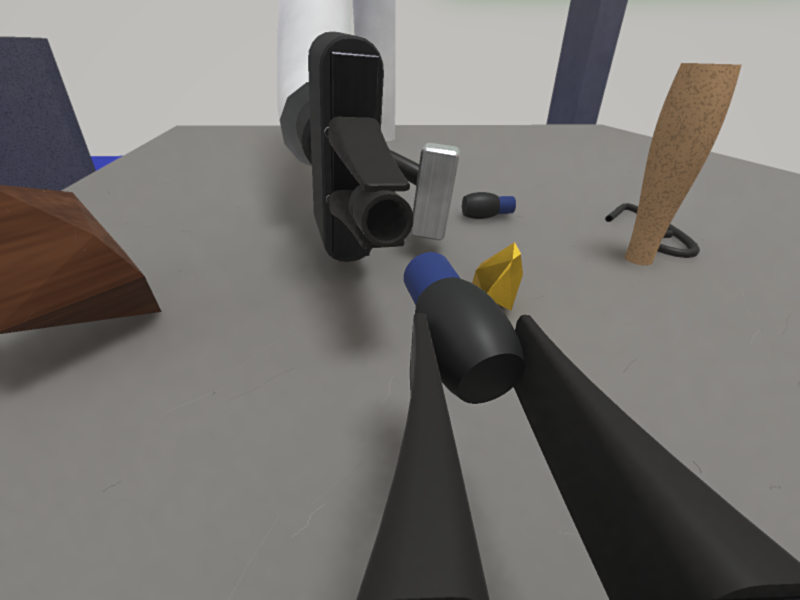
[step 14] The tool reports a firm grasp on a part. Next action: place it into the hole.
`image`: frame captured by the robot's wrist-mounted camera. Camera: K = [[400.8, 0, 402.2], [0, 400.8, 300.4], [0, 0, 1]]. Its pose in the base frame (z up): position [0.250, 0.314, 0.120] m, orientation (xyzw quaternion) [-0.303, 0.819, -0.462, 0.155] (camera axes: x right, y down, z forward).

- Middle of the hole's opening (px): (388,221)
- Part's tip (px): (425,272)
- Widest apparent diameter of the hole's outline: 42 px
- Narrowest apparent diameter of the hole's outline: 39 px
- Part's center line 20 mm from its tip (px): (451,314)
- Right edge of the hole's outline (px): (407,219)
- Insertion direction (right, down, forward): [-0.31, -0.45, 0.84]
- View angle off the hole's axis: 23°
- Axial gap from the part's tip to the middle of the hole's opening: 38.3 mm
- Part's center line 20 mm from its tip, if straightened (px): (453,302)
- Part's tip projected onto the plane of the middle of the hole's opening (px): (390,232)
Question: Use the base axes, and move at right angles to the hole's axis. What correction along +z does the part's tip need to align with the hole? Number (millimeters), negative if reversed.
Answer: 4.5
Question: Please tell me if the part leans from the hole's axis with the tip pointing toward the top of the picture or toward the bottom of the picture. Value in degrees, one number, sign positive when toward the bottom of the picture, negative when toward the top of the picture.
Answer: -11
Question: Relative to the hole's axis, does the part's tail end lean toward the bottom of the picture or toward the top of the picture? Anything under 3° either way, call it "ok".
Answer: Down
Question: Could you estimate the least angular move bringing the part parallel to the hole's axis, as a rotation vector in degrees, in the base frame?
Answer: [6, 9, 0]
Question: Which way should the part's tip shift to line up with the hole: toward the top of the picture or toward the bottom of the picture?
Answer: Up
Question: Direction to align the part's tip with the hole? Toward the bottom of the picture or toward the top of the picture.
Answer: Up
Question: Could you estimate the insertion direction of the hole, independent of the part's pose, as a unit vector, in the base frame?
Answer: [0.84, -0.53, -0.06]
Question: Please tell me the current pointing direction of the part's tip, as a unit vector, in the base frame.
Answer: [0.84, -0.53, 0.13]
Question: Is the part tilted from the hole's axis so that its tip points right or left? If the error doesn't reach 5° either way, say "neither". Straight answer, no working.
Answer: neither
